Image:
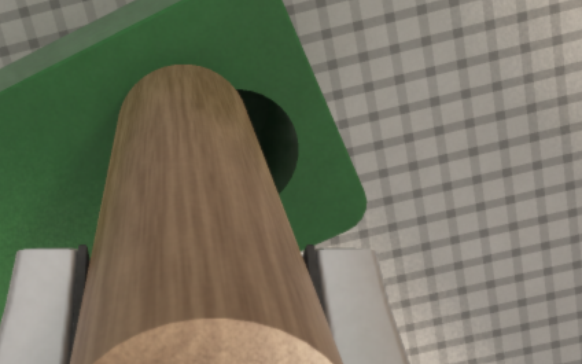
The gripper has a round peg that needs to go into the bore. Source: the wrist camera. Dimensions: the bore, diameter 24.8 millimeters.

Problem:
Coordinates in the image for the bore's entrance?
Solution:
(234, 152)

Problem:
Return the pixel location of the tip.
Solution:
(182, 128)

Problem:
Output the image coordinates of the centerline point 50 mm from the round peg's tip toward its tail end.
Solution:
(193, 249)

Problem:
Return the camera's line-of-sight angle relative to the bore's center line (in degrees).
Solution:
17°

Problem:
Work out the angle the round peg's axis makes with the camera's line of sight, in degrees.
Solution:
17°

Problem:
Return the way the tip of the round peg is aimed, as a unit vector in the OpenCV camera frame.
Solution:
[0.00, -0.36, 0.93]

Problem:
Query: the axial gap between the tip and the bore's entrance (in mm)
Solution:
1.8 mm

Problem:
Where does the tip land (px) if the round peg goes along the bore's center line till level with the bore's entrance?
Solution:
(182, 126)

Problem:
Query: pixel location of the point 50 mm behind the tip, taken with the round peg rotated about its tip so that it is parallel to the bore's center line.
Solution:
(192, 229)

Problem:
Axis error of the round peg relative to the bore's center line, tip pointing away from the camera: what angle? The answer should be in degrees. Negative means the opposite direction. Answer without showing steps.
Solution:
-3

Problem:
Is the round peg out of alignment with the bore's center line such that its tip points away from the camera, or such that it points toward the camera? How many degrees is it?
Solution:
Toward, 3°

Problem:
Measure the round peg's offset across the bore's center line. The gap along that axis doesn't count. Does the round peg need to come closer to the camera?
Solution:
No.
